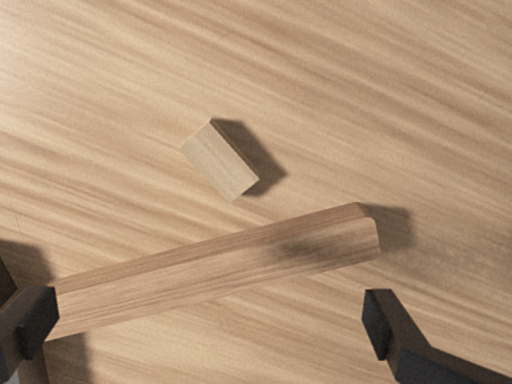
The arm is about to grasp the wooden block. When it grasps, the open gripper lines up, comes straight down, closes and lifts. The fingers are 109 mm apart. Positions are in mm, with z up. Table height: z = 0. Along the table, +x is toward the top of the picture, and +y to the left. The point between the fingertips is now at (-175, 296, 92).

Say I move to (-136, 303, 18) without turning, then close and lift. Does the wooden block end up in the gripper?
No
